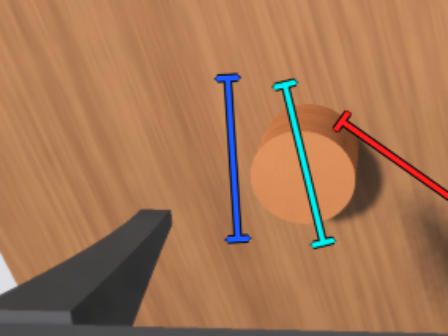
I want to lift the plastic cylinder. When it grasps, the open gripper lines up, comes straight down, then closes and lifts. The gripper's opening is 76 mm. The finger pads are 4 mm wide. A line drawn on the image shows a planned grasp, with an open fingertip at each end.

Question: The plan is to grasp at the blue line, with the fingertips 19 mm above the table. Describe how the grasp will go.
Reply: The fingers miss it, and close on air.
